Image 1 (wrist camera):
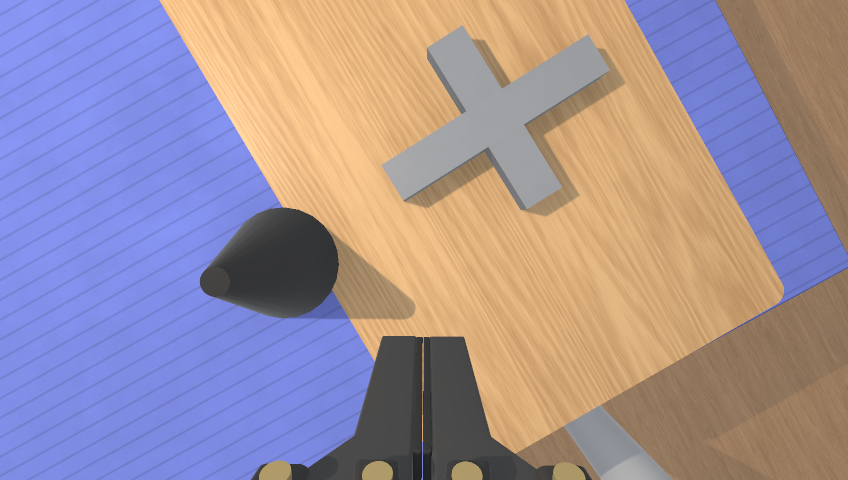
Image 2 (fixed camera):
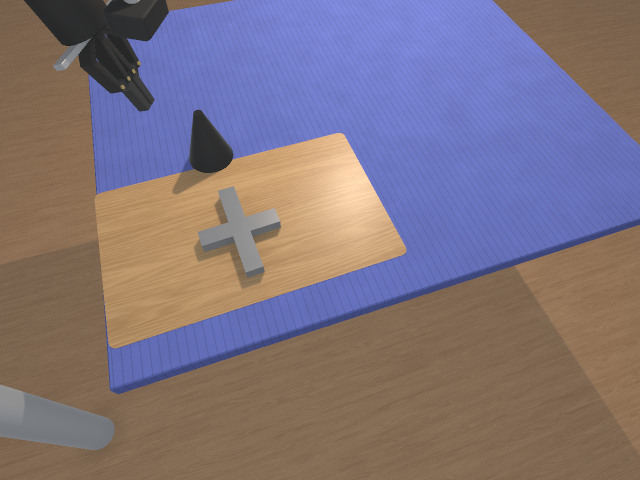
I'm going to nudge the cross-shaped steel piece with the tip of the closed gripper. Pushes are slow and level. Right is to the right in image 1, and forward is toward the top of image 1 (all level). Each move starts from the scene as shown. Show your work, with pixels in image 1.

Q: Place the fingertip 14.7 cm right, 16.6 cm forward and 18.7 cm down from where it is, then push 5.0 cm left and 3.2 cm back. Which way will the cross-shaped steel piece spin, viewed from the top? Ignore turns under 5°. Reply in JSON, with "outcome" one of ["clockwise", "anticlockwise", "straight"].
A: Center of mass: (492, 121)
Path: (641, 28) to (566, 75)
The line of the push goes through the center of mass.
That leaves almost no lever to turn it.
Answer: {"outcome": "straight"}

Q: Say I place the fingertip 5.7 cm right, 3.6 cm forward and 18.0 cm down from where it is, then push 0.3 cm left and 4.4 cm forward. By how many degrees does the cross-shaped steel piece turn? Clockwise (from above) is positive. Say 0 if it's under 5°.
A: Center of mass: (492, 121)
Path: (509, 220) to (504, 153)
Looking along the push, its line passes 0.6 cm right of the center of mass.
Pushing on the right turns it counterclockwise.
Answer: -16
